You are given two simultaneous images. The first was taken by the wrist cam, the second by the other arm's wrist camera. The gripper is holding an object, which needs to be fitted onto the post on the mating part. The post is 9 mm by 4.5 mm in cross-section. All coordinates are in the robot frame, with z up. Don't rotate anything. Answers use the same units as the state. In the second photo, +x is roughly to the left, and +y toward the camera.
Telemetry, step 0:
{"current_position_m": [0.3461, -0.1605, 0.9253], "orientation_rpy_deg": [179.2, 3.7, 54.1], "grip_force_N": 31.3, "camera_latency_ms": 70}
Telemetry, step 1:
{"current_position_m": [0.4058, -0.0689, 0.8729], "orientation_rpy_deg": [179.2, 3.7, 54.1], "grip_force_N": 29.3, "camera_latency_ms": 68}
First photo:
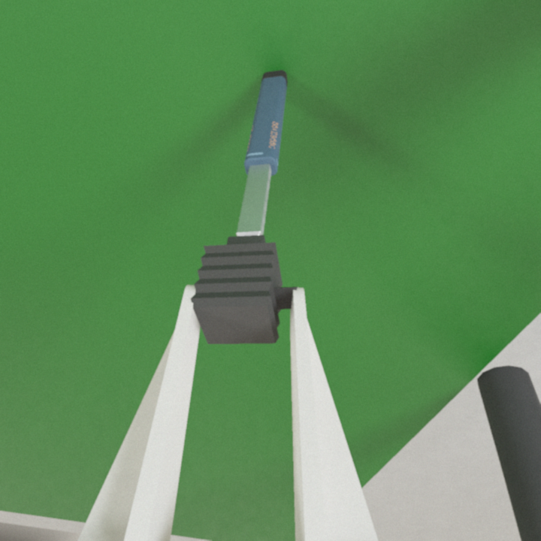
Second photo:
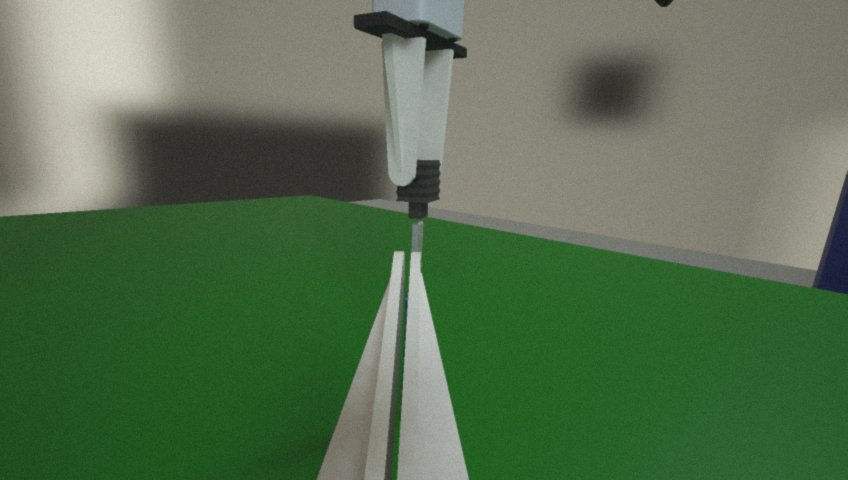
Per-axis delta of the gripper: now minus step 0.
[0.0597, 0.0916, -0.0524]
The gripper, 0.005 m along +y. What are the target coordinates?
[0.4058, -0.0639, 0.8729]
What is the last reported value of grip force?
29.3 N
